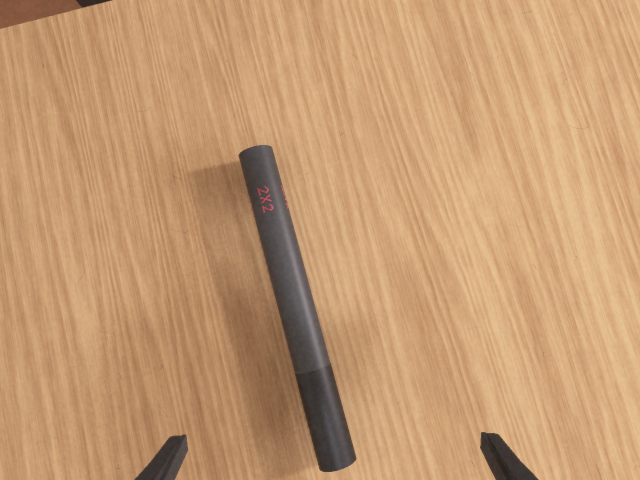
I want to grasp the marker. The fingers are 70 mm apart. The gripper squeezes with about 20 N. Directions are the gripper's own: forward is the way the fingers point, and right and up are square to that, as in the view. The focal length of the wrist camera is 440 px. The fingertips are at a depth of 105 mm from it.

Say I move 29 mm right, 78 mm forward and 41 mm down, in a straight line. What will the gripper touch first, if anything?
The marker

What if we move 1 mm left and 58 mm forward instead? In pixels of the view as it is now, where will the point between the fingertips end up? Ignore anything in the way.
[329, 336]

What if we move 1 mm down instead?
[334, 444]

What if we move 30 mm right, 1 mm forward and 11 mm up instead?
[461, 396]

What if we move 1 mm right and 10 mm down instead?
[338, 478]
